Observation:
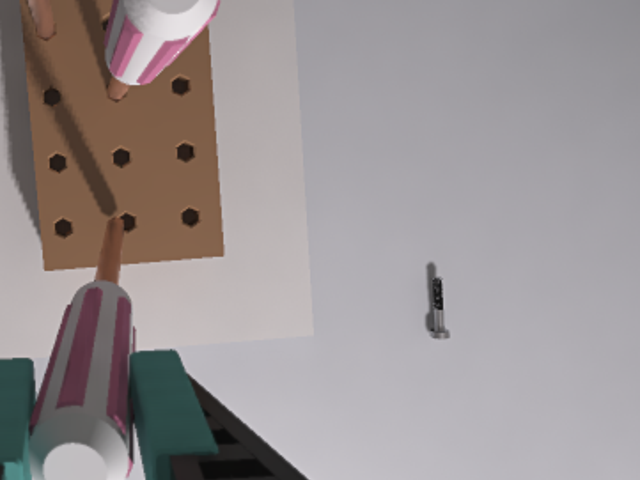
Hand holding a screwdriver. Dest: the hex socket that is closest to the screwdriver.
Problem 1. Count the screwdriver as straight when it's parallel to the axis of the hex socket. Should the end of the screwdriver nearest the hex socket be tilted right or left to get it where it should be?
left

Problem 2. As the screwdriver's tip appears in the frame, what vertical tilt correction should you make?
Tip tilted down

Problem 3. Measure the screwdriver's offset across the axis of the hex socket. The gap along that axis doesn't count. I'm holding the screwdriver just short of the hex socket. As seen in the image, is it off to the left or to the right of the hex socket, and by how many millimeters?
To the left, 4.5 mm

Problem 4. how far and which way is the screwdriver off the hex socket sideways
4.5 mm left

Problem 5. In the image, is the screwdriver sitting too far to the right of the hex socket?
No
